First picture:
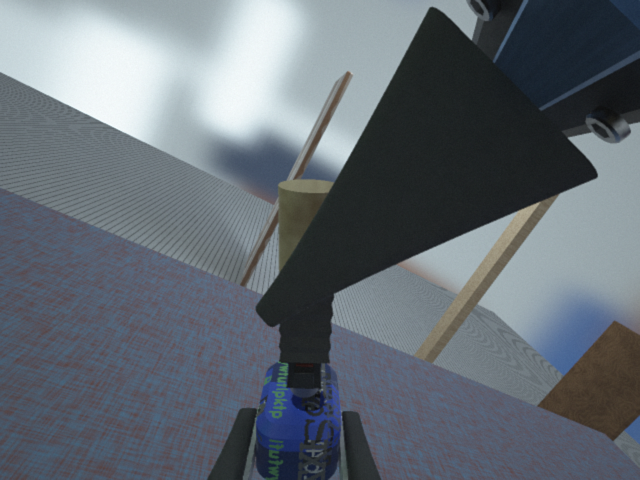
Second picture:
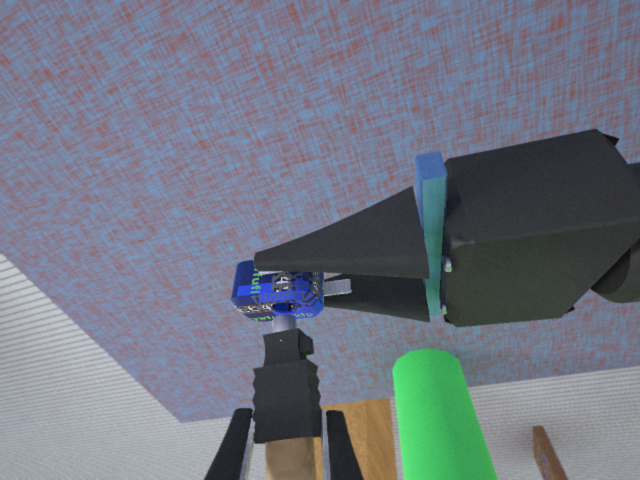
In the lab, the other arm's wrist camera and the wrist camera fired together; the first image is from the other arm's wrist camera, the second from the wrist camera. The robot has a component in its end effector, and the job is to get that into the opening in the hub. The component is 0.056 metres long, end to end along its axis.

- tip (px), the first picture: [304, 386]
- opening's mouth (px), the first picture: [308, 397]
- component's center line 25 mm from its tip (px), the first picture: [306, 309]
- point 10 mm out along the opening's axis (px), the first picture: [310, 366]
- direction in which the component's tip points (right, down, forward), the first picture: [-0.05, 0.93, 0.37]
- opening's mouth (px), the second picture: [285, 308]
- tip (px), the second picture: [284, 318]
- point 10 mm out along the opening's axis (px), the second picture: [282, 336]
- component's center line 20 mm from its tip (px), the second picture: [287, 379]
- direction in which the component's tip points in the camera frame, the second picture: [-0.10, -0.83, 0.54]
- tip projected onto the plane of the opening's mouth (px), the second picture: [285, 309]
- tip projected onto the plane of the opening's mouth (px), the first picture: [303, 396]

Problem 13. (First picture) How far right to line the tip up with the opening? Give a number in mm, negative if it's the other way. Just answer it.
1

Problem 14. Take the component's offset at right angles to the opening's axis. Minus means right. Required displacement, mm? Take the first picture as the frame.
-1 mm

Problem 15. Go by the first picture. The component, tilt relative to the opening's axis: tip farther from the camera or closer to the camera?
farther

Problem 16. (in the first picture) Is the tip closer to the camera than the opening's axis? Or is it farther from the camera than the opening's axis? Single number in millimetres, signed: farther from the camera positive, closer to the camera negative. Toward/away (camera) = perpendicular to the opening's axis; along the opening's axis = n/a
0

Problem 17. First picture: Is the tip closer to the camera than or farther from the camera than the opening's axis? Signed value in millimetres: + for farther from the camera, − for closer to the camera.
0

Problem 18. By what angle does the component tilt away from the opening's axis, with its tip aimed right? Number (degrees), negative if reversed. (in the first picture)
1

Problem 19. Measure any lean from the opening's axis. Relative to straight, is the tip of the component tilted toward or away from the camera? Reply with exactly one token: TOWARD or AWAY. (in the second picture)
AWAY

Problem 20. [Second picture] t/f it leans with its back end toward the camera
true
